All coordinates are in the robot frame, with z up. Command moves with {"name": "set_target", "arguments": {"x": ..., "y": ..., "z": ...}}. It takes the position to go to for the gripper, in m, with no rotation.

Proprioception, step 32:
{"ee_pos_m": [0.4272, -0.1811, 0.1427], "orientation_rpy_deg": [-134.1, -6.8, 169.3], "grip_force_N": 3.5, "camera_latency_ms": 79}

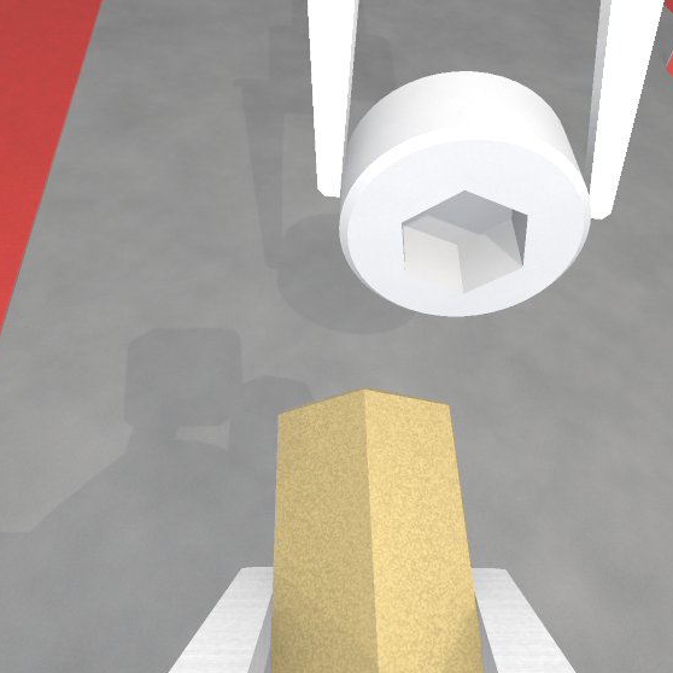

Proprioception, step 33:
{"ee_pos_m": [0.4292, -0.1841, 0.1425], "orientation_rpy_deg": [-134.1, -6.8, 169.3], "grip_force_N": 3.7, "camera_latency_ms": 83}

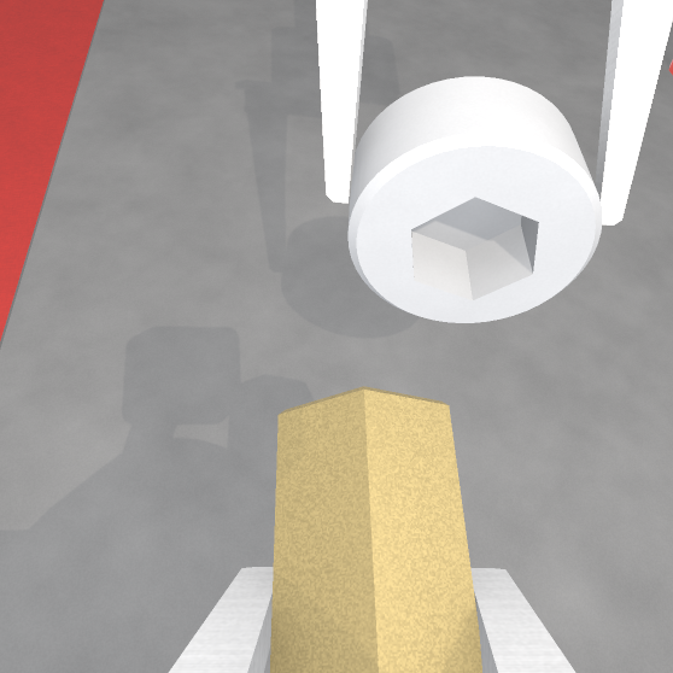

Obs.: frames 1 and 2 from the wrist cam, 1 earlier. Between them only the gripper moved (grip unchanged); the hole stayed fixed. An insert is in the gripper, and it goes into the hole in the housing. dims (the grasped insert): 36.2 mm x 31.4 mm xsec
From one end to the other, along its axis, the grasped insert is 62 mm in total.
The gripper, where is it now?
[0.4292, -0.1841, 0.1425]

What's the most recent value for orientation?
[-134.1, -6.8, 169.3]
